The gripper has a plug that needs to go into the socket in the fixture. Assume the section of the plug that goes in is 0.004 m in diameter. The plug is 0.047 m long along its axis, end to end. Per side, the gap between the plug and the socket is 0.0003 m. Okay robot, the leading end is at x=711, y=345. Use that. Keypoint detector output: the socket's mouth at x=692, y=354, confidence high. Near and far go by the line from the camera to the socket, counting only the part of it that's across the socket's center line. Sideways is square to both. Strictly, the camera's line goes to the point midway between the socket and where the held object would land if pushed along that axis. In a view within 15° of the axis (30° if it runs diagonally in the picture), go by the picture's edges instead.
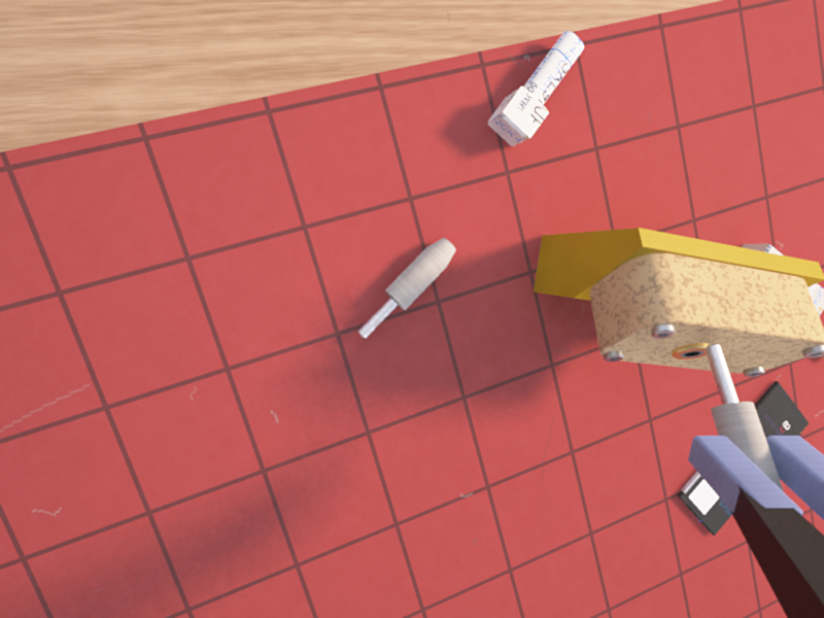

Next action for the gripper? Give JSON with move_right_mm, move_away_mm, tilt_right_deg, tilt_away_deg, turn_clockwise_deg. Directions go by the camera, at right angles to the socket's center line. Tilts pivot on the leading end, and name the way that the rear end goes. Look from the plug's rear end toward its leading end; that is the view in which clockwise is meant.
{"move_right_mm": -5.6, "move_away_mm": 8.6, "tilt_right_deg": -2, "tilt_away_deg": -1, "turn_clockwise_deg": 0}
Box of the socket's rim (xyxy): [684, 351, 700, 356]
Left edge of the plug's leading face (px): x=706, y=346
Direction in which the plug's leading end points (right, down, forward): [-0.04, -0.90, 0.43]
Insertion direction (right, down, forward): [0.00, -0.91, 0.42]
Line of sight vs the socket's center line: 73°
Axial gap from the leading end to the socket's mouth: 1.1 mm
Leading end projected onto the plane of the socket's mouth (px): x=710, y=342
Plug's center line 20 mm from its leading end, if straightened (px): x=730, y=413
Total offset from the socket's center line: 10.3 mm
